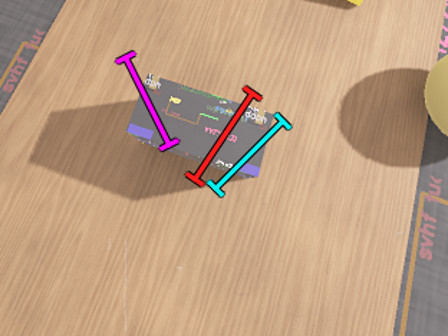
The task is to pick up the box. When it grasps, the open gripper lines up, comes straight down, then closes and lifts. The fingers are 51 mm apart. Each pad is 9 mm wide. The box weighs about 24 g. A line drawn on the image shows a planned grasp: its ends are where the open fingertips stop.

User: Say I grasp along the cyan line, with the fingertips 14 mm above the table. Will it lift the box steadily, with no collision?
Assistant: No
